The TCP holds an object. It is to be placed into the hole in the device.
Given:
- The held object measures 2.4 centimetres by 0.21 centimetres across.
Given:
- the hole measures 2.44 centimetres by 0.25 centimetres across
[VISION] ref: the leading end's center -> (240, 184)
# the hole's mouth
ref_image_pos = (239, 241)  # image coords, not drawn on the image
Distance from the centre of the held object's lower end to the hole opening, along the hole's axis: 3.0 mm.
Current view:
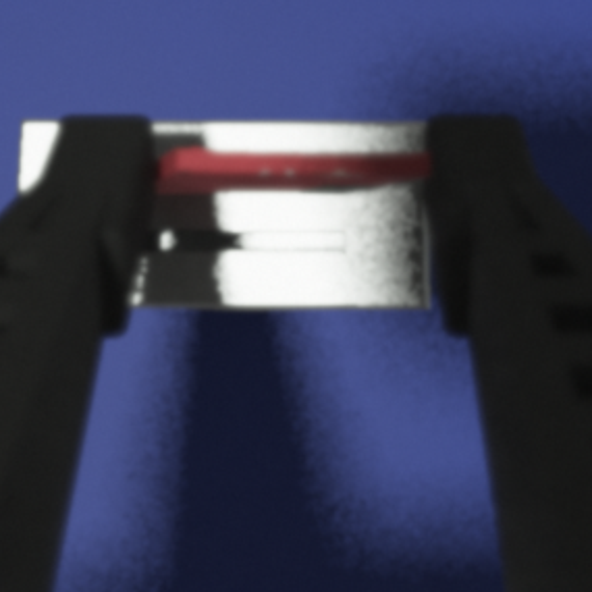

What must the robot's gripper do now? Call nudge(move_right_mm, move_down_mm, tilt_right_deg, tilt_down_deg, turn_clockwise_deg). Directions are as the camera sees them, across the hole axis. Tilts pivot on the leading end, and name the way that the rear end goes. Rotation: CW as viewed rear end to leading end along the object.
nudge(-0.2, 6.2, -14, 1, 0)
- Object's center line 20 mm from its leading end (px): (278, 171)
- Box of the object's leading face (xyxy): [134, 173, 342, 195]
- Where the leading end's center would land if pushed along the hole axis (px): (241, 185)
